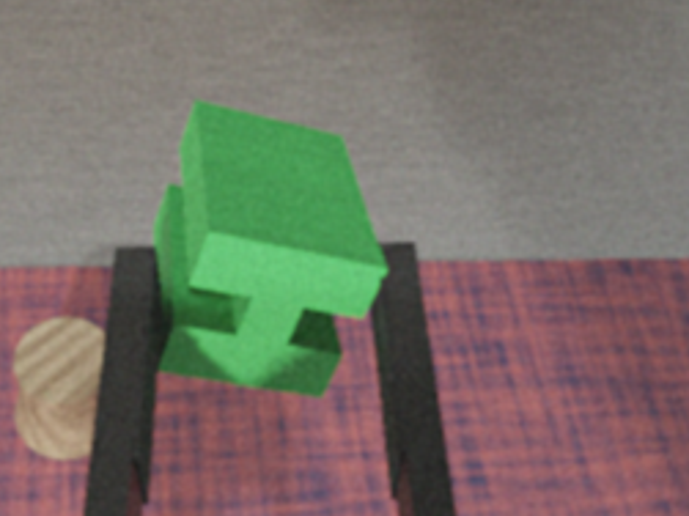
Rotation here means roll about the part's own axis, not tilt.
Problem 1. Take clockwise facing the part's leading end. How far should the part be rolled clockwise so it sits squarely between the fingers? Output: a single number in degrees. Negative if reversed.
+19

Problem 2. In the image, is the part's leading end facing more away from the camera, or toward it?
Away
